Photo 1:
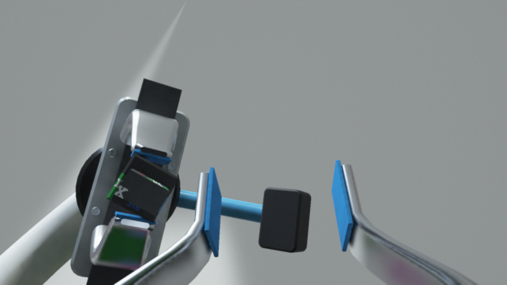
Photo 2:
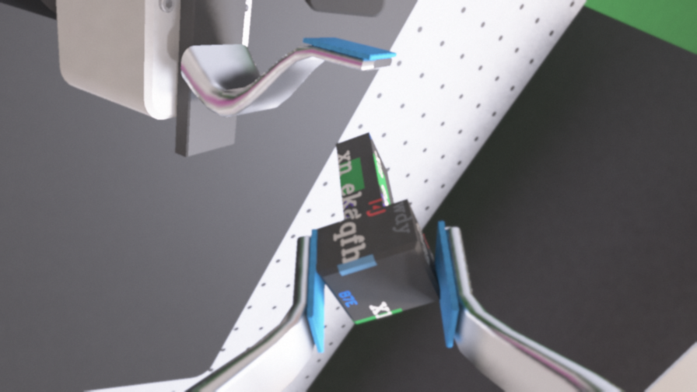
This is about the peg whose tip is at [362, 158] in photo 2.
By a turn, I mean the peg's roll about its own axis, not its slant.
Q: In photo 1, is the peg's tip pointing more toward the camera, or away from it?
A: toward
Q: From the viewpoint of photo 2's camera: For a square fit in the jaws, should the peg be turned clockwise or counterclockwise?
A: clockwise
